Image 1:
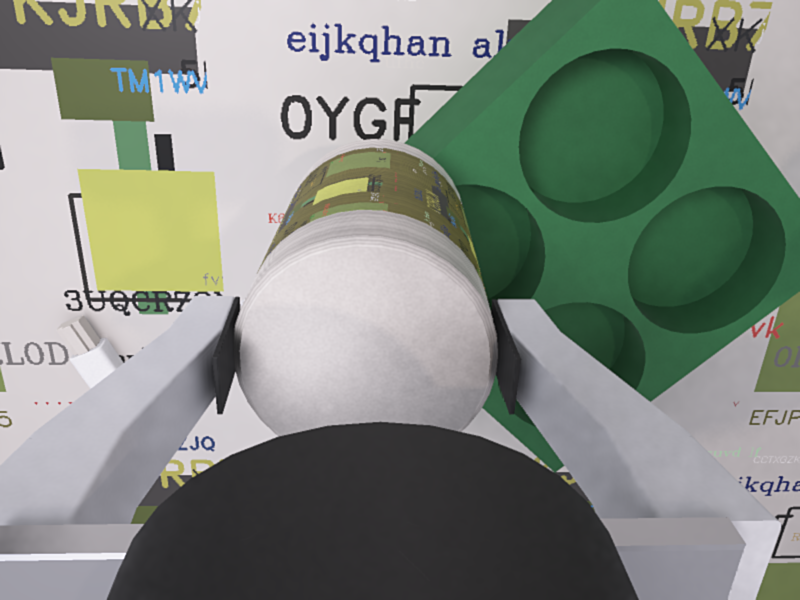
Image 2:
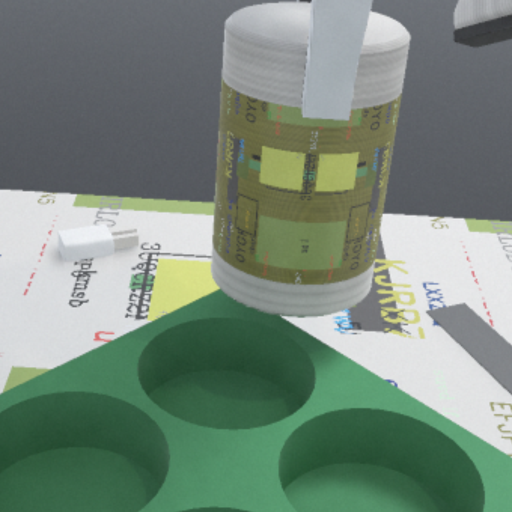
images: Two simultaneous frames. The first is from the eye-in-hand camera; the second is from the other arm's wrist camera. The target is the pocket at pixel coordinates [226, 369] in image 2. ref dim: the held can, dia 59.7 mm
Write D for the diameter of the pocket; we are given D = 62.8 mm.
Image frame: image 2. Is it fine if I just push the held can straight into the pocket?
Not yet. Tilt the held can's tail end 3° closer to the camera, pivoting on its leading end. Move the held can 20 mm left and 36 mm closer to the camera. Then push it straight in.
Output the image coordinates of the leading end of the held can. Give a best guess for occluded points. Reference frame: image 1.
(377,224)
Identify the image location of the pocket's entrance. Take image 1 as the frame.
(464,263)
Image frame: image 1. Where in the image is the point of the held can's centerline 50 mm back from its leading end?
(372,282)
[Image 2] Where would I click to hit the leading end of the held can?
(290,277)
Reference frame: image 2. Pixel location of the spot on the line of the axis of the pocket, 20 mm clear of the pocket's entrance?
(229,322)
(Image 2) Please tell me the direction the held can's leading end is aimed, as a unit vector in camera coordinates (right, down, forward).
[-0.05, 0.87, 0.49]
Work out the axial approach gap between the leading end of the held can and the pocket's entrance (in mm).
18 mm
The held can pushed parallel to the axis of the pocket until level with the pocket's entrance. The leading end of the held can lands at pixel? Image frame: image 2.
(285,317)
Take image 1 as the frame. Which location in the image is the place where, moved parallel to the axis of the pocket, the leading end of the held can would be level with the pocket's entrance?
(376,208)
